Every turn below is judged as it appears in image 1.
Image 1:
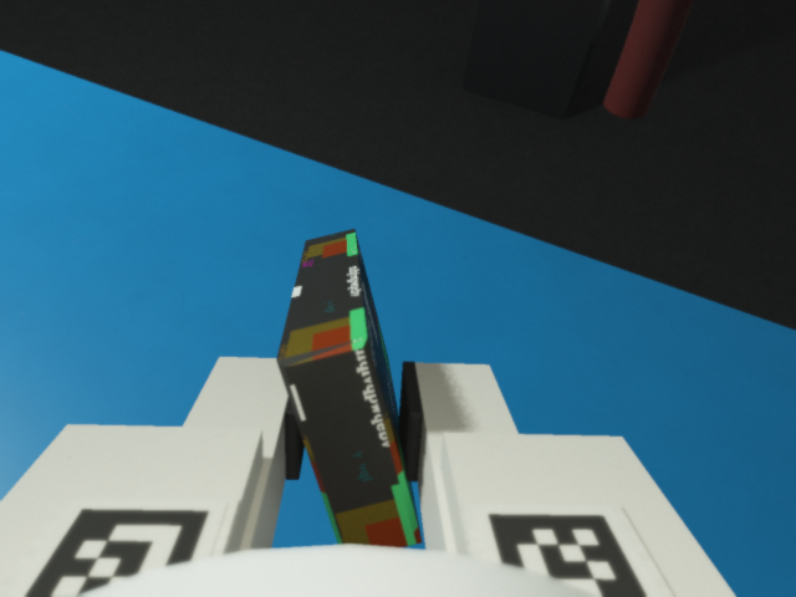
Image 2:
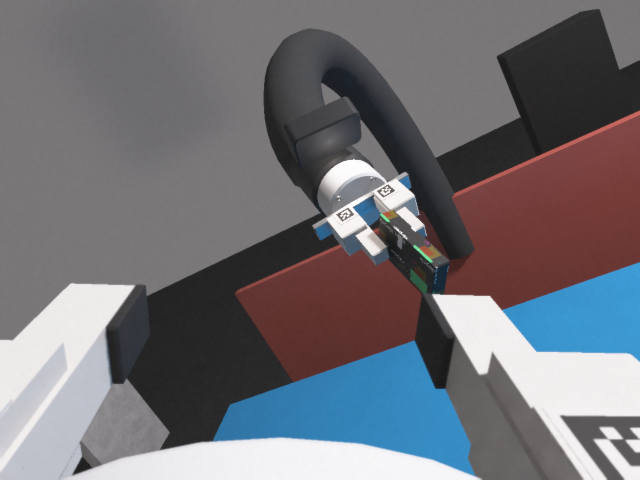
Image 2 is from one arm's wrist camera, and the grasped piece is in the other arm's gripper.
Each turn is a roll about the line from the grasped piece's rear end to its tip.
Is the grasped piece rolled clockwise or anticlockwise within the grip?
anticlockwise
